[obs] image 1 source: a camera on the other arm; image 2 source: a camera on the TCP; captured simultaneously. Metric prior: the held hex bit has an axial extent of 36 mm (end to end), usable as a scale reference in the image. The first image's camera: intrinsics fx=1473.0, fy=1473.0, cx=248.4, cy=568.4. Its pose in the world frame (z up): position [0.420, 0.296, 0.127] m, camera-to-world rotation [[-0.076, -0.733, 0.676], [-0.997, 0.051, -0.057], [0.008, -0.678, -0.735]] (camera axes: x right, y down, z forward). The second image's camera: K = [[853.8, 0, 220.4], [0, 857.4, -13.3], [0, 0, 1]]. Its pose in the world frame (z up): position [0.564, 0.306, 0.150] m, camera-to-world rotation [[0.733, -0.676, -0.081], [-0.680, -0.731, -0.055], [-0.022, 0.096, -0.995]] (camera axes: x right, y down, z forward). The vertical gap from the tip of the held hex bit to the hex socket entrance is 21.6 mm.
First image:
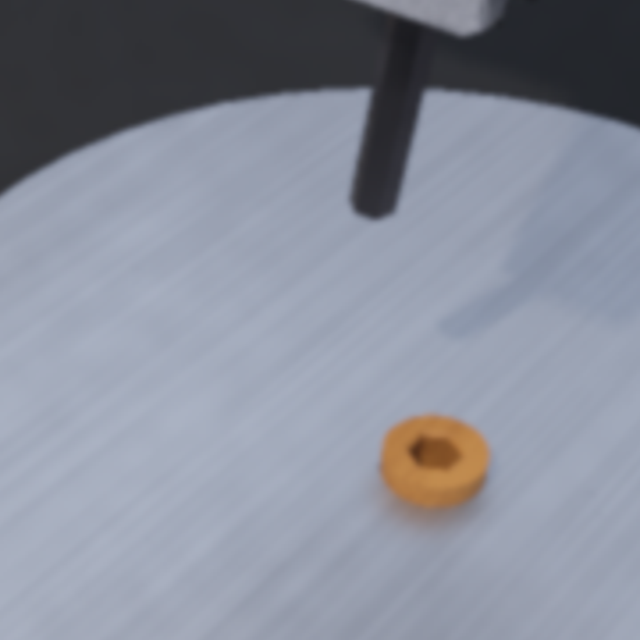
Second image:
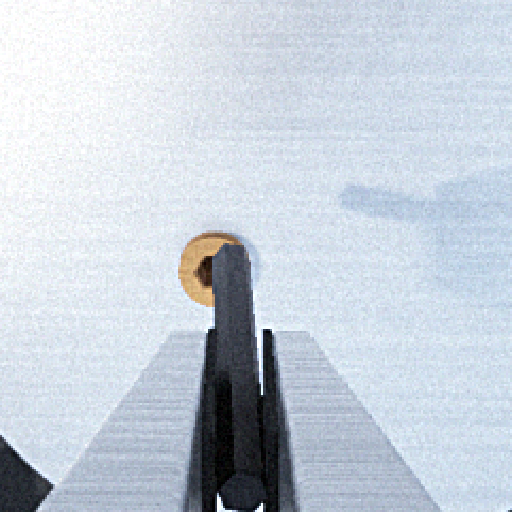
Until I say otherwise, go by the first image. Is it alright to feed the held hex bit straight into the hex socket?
Not yet. Tilt the held hex bit's rear end 7° to the left, pivoting on its tip. Twist it 12° anticlockwise, as seen from its rear end. Move the held hex bit 0.85 cm to the right and 0.81 cm nearer to the camera. Then push it straight in.
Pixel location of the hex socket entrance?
(435, 450)
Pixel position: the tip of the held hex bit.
(371, 208)
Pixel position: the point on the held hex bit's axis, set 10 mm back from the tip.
(393, 113)
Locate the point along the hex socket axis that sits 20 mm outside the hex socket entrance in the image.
(458, 283)
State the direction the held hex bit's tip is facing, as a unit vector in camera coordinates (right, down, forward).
[-0.12, 0.64, 0.76]
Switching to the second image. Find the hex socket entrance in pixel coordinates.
(214, 272)
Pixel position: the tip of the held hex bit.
(231, 258)
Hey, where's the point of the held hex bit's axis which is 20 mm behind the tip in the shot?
(236, 365)
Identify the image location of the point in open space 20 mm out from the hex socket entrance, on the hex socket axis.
(209, 342)
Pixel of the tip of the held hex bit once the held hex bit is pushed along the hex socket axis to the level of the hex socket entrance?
(232, 197)
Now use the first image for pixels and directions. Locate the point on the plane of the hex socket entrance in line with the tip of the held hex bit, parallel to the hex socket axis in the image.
(357, 389)
